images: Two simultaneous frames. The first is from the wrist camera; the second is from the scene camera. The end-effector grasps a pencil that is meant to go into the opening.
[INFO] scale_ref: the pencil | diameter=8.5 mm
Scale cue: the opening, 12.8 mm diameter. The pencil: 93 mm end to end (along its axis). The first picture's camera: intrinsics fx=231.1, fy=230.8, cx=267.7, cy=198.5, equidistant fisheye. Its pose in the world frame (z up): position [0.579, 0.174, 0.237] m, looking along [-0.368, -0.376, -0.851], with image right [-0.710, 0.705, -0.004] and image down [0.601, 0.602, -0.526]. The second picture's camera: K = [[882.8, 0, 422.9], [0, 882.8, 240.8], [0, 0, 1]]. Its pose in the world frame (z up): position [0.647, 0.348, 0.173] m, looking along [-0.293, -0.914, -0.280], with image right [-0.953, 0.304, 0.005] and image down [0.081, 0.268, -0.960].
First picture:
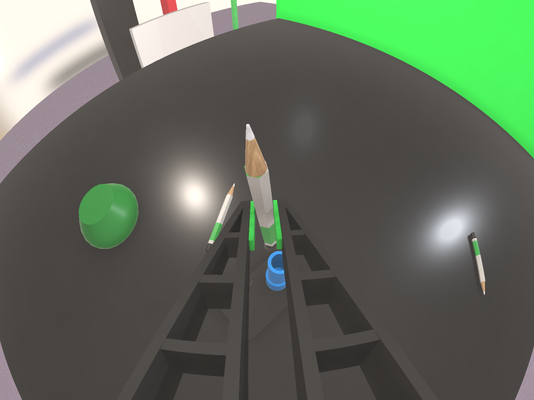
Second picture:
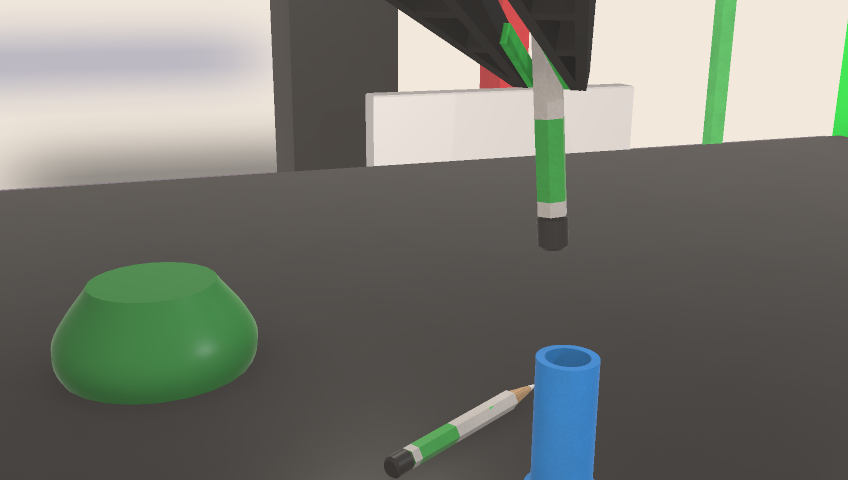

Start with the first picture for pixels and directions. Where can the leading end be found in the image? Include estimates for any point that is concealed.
(271, 245)
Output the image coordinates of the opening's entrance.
(279, 262)
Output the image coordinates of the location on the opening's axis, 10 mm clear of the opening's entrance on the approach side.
(280, 258)
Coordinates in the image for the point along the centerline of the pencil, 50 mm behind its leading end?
(263, 204)
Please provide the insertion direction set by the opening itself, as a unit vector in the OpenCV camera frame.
[0.00, 0.53, 0.85]
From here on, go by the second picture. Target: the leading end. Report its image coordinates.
(553, 247)
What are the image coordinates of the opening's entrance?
(567, 357)
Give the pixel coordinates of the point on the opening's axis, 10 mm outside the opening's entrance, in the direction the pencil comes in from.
(569, 323)
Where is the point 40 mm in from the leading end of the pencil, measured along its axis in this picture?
(548, 99)
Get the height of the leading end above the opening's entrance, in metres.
0.0300 m
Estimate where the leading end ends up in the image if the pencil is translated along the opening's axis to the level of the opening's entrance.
(548, 350)
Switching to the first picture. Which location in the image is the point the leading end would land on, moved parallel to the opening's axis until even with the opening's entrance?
(271, 259)
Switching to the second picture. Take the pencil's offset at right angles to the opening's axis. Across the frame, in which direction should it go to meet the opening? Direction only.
right
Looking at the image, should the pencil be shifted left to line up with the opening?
No
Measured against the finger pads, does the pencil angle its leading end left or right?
right
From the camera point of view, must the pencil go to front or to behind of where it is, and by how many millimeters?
To front, 4.0 mm
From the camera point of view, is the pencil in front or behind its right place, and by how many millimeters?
Behind, 4.0 mm
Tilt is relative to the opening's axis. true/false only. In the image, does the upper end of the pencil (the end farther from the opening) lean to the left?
true
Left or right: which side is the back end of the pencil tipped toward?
Left
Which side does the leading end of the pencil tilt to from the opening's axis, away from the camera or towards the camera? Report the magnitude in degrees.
towards, 1 deg
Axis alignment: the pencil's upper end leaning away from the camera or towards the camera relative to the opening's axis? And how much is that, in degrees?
away, 1 deg
